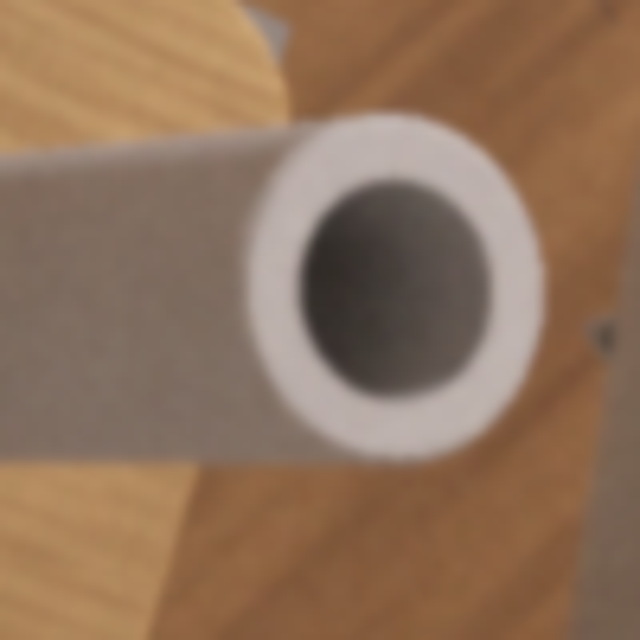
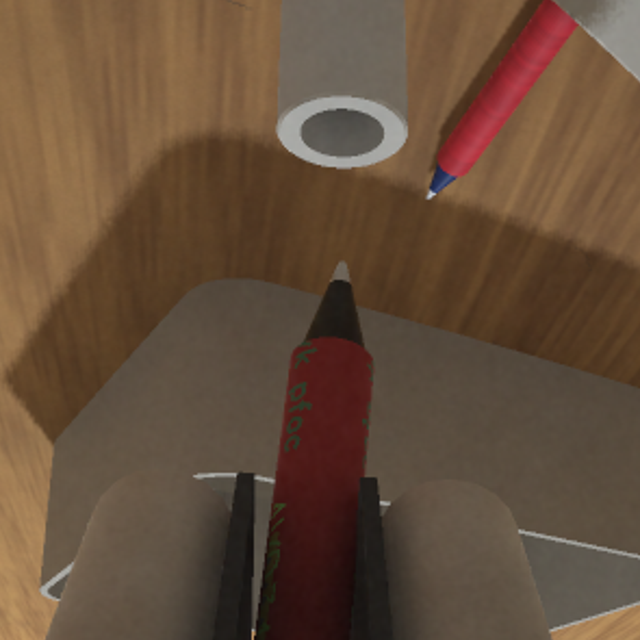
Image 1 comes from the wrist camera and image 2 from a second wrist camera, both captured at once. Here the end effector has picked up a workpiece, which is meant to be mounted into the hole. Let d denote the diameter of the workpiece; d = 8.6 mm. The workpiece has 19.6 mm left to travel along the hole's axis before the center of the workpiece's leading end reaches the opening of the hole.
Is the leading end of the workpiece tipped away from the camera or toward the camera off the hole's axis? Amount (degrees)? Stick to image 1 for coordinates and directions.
away, 6°

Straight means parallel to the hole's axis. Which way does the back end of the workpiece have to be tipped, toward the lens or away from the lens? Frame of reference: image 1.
Away from the lens

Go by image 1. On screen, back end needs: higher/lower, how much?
Higher, 10°

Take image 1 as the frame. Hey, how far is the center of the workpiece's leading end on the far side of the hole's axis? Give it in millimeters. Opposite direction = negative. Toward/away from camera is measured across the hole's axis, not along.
-2.5

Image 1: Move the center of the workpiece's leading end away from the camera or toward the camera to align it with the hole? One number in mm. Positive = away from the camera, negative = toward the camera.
2.5
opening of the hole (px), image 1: [396, 290]
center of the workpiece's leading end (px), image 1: [592, 328]
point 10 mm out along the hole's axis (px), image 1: [516, 284]
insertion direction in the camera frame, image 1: [-0.62, -0.01, 0.78]
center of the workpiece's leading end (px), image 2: [342, 263]
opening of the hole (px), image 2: [342, 133]
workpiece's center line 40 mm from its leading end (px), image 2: [306, 597]
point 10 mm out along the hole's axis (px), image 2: [341, 204]
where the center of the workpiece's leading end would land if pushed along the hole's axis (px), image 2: [344, 118]
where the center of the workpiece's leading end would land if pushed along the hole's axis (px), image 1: [350, 337]

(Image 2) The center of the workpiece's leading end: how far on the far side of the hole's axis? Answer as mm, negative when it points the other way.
-3.2

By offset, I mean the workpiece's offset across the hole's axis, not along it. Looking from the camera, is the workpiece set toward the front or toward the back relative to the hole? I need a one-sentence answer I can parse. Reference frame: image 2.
It is set toward the front.
